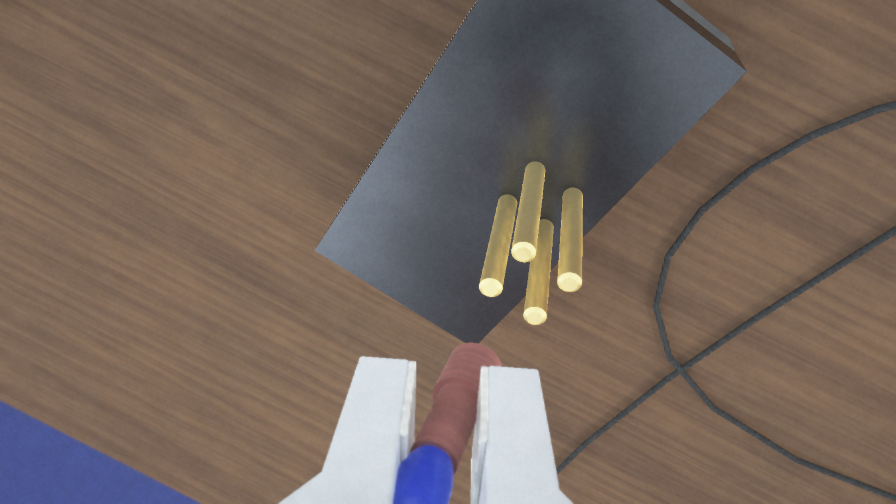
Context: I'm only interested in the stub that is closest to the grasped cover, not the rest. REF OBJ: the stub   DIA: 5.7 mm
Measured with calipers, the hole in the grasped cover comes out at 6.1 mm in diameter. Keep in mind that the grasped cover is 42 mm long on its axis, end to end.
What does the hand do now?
Tilt the grasped cover's tail end 8 degrees right and 4 degrees away from the camera, pivoting on its leading end. Move the grasped cover 3.1 mm away from the camera. Then slide it straight on.

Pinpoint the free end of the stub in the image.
(490, 289)

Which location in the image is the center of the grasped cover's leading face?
(476, 364)

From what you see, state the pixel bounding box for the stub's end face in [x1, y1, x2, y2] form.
[482, 283, 498, 296]

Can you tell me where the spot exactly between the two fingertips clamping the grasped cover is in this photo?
(445, 406)

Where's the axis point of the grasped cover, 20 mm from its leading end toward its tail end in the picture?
(445, 432)

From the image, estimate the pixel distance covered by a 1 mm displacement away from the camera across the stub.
3.3

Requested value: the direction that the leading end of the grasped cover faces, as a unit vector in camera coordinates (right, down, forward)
[0.31, -0.46, 0.84]

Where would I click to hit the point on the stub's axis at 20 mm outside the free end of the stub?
(479, 345)

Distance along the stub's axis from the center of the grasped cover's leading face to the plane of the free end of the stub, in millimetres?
28.9 mm

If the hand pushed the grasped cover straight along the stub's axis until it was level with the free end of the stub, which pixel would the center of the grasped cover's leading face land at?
(493, 280)

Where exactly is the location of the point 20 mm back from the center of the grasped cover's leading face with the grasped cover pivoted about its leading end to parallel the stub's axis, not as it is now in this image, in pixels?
(460, 442)
